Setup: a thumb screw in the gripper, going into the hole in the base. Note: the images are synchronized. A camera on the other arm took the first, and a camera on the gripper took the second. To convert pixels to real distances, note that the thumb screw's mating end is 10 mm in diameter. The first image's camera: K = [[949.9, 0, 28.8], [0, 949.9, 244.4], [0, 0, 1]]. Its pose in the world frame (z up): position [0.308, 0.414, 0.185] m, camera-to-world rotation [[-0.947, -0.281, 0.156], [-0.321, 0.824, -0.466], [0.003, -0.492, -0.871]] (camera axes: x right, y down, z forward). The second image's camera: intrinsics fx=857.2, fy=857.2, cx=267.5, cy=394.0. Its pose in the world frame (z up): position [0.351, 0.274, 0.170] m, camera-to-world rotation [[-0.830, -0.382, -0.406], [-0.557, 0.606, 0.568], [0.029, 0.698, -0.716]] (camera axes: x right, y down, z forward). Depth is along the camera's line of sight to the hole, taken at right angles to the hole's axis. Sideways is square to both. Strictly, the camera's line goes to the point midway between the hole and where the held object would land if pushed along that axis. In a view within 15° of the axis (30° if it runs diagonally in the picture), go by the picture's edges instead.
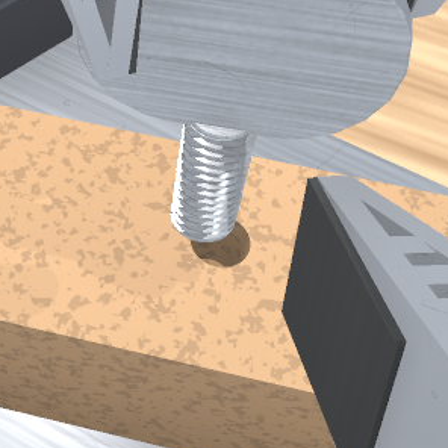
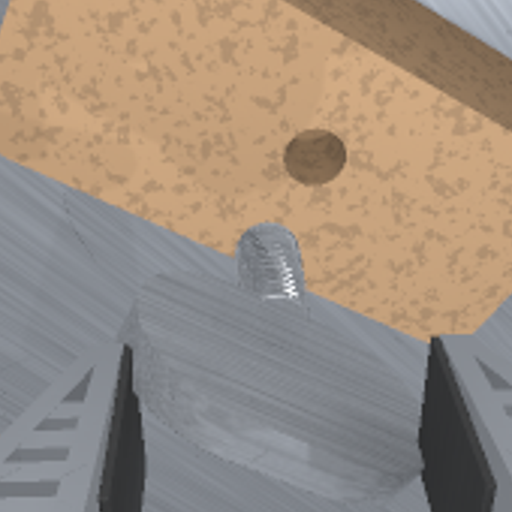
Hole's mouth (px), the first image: (220, 241)
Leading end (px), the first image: (202, 218)
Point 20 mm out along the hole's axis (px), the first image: (243, 176)
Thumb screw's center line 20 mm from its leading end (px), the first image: (220, 124)
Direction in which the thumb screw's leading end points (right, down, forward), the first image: [0.02, 0.61, 0.79]
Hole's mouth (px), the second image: (314, 157)
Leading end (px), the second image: (267, 250)
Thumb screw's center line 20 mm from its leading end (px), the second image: (274, 318)
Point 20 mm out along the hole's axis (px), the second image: (324, 225)
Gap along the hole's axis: 19.0 mm
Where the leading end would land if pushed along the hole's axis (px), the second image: (264, 185)
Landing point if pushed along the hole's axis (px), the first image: (184, 276)
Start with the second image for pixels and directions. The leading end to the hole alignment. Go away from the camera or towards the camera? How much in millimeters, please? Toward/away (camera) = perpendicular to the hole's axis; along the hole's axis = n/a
4.1 mm towards
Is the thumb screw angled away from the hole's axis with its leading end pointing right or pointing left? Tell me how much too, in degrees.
2° left
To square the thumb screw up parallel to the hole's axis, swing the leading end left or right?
Right
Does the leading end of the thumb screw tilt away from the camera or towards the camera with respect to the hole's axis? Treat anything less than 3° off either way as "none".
Away
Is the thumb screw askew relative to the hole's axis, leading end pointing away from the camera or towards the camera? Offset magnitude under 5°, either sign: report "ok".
Away
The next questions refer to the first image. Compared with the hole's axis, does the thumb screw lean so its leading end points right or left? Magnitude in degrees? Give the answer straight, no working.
4° right
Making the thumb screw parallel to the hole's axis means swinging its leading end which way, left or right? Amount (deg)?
4° left
